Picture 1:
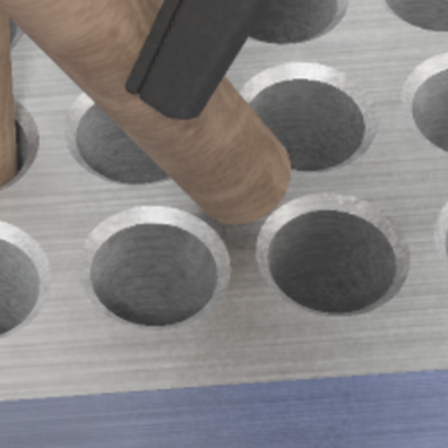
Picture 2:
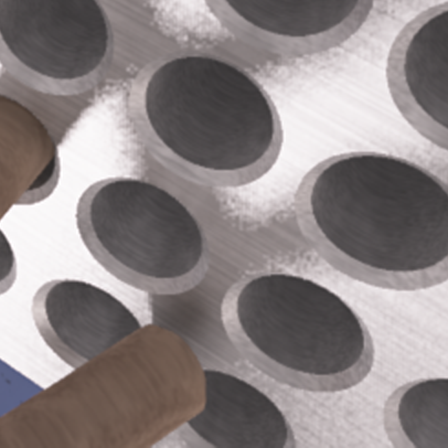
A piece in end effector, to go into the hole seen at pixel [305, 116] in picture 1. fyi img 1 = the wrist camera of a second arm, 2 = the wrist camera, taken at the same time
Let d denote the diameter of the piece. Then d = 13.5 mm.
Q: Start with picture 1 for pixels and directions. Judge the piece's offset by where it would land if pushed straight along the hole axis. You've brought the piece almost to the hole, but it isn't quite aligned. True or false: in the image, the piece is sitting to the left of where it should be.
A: True
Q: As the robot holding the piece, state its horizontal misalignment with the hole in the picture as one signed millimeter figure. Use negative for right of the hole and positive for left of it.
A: +6.8 mm
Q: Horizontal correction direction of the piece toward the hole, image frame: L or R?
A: R
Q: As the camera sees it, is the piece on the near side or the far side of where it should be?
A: the near side
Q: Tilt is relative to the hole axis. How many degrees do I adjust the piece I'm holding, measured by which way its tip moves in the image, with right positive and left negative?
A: -20°
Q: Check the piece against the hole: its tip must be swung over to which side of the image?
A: Left
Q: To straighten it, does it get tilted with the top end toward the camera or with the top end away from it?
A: Top away
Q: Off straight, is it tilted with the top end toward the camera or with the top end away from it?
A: Top toward
